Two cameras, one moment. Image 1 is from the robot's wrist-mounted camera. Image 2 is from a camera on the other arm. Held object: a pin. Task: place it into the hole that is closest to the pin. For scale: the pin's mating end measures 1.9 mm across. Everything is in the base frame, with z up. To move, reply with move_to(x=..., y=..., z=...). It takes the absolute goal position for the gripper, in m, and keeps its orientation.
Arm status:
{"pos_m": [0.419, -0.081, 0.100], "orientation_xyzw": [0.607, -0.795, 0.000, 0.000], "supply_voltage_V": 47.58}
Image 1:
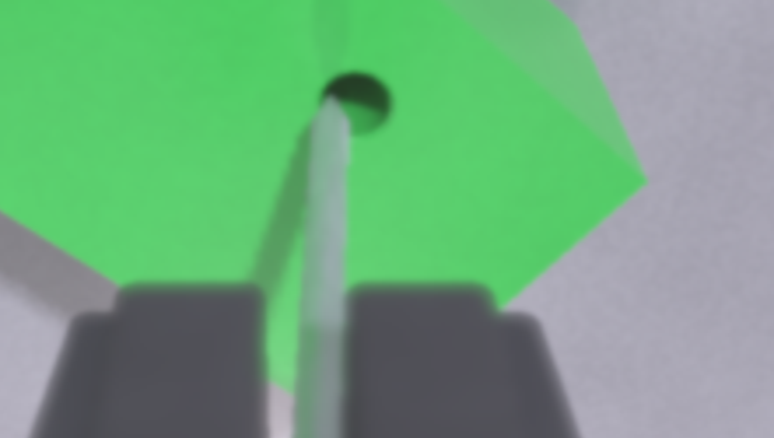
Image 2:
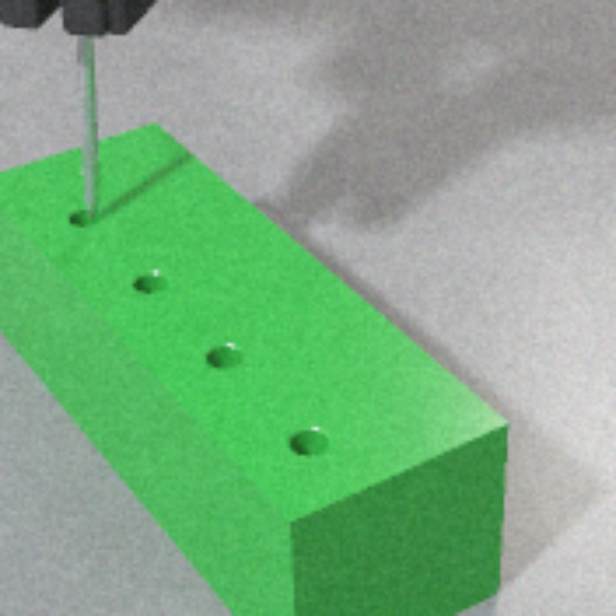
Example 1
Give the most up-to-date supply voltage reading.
47.58 V
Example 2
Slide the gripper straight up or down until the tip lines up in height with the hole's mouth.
move_to(x=0.419, y=-0.081, z=0.100)
